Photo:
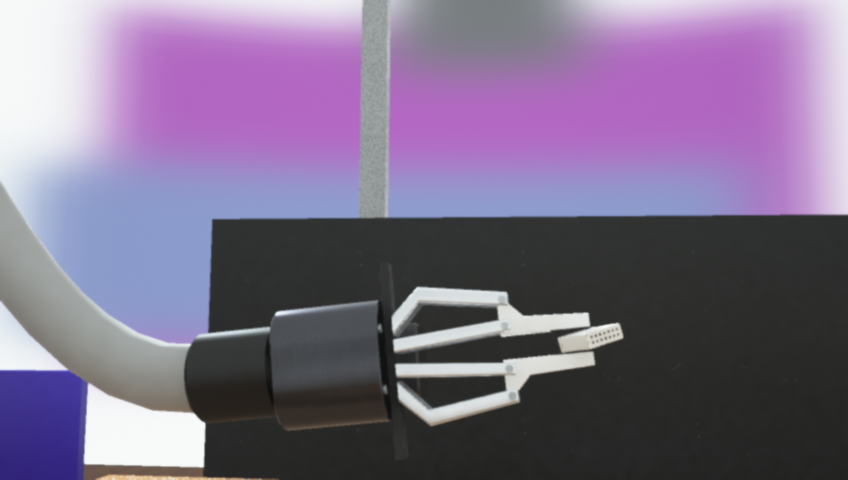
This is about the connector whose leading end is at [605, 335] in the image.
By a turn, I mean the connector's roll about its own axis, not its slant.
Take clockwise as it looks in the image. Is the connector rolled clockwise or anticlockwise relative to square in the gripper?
anticlockwise

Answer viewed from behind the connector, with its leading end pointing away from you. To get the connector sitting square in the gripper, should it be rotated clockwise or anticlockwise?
anticlockwise

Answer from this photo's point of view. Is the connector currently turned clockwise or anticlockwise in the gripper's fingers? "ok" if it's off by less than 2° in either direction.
anticlockwise

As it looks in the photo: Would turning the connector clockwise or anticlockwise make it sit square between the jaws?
clockwise
